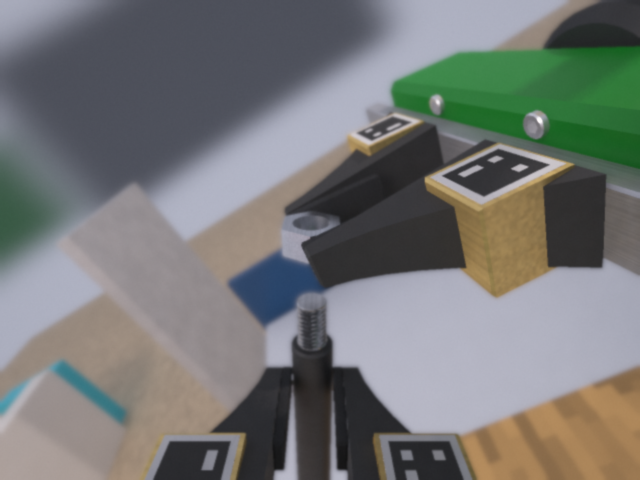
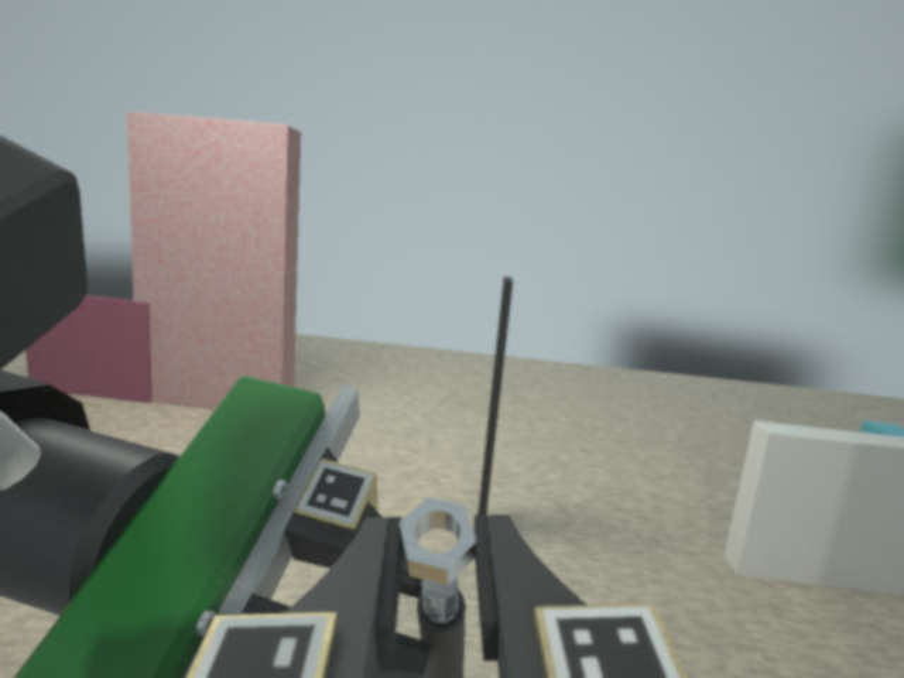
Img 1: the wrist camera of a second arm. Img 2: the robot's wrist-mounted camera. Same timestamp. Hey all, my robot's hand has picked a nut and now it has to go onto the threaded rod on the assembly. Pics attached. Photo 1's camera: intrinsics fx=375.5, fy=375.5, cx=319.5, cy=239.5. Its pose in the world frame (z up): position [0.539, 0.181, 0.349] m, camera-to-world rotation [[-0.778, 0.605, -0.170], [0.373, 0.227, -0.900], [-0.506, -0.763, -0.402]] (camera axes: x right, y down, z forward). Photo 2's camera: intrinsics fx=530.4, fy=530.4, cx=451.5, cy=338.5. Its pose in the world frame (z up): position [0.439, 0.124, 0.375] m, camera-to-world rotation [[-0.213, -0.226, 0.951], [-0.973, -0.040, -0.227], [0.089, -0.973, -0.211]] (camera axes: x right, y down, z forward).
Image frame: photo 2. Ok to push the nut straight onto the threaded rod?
Yes. It's lined up and straight, so push it straight on.
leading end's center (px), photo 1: [311, 249]
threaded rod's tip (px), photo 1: [311, 300]
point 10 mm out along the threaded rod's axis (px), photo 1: [311, 265]
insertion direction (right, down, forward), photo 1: [0.00, 0.90, 0.44]
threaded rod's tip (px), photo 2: [439, 580]
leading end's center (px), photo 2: [438, 548]
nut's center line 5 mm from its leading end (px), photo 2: [437, 536]
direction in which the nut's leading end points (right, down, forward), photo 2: [0.01, 0.74, 0.67]
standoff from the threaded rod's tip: 14 mm
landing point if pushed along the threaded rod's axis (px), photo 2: [439, 581]
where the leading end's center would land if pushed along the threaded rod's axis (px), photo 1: [312, 300]
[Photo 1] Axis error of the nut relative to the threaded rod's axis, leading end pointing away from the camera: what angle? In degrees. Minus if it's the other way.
0
